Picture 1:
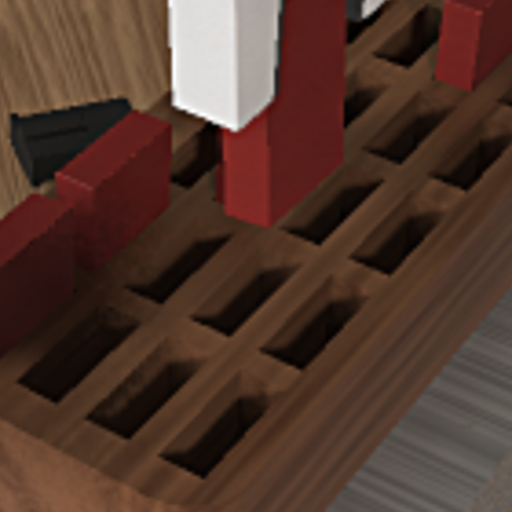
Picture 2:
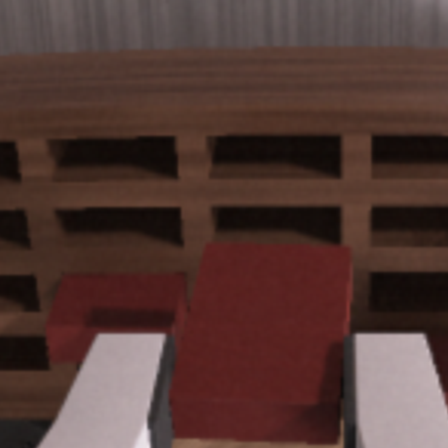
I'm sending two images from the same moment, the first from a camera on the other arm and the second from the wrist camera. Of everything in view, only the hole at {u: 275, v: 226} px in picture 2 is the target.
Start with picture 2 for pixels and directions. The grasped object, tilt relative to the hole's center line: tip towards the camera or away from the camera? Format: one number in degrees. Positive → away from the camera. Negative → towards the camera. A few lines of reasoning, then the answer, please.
If it were straight, the grasped object would be seen about 30° from end-on
It's seen about 37° from end-on
Its rear end leans 37 - 30 = 7° away from the camera, so its tip points towards the camera
So: -7
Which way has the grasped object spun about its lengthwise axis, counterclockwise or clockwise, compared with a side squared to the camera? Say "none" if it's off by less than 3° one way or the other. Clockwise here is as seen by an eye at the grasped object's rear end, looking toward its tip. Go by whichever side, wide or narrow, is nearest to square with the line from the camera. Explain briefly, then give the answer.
Across its tip, its midline runs from (207, 261) to (351, 265)
Square to the camera, that would run from (207, 251) to (350, 275)
So it's rolled about 9° counterclockwise
So: Counterclockwise
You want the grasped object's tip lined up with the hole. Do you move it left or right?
Left
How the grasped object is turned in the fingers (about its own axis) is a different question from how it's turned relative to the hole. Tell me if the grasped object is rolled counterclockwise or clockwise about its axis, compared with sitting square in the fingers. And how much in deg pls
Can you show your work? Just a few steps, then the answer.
Across its tip, its midline runs from (207, 261) to (351, 265)
Square in the fingers, that would run from (207, 261) to (351, 265)
So it's rolled about 0°
So: 0°
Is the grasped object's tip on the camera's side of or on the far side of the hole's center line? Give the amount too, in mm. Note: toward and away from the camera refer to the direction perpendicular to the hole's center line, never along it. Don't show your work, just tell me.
Camera's side, 6.7 mm
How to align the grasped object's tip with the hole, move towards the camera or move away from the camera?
Away
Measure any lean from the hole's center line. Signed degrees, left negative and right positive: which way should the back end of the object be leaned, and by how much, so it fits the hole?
+3°
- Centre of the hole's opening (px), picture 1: (247, 289)
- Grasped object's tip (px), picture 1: (286, 189)
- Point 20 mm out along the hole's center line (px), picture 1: (253, 190)
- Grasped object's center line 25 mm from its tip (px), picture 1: (284, 39)
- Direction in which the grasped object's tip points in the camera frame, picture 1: [0.06, 0.86, 0.50]
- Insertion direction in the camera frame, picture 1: [0.00, 0.80, 0.60]
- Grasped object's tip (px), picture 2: (279, 263)
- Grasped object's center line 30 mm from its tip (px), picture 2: (257, 400)
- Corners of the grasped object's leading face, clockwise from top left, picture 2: (206, 241), (352, 245), (351, 285), (209, 281)
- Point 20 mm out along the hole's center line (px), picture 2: (270, 287)
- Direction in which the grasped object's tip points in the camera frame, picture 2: [0.06, -0.66, 0.75]
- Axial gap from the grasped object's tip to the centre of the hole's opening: 24.2 mm
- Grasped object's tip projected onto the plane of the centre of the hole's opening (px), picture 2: (285, 191)
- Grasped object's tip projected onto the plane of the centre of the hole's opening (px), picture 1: (276, 311)
